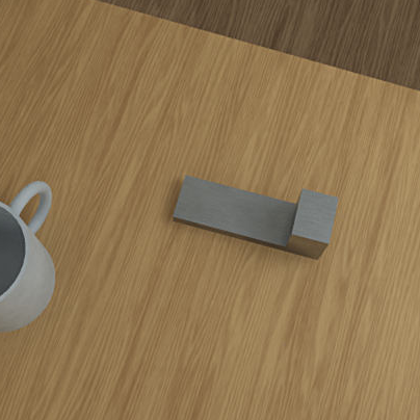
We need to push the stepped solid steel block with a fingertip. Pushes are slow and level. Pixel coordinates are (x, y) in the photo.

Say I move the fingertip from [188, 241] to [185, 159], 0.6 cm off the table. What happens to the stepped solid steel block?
It slides, and turns clockwise by about 30° (seen from above).
